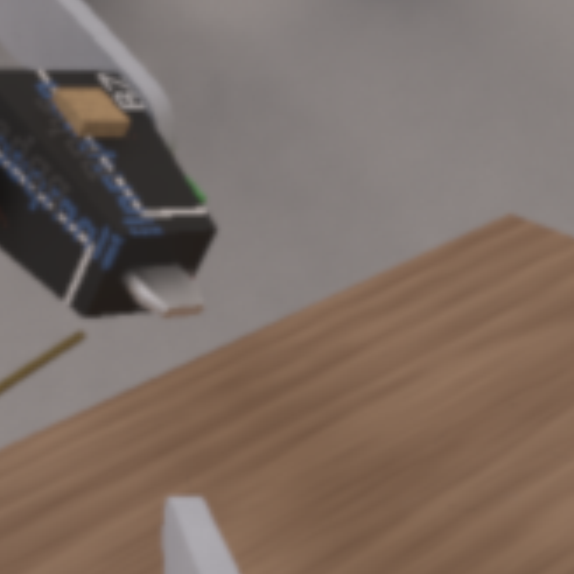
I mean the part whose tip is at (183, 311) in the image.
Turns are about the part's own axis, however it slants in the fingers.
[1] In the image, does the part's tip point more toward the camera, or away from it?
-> toward
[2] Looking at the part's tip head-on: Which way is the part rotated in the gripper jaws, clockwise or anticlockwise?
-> clockwise
